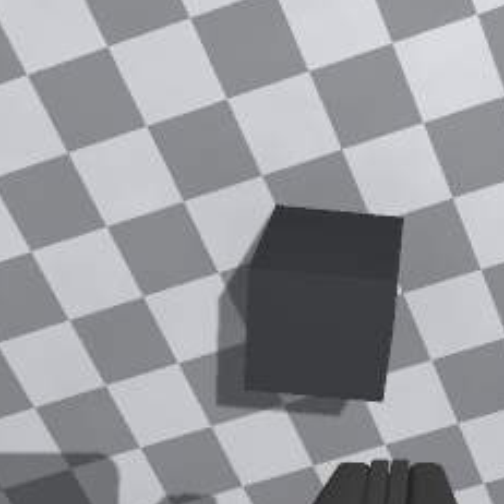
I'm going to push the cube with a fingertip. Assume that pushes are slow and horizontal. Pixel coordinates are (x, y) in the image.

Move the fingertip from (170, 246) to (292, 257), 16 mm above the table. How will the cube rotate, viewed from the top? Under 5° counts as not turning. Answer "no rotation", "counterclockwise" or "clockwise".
clockwise
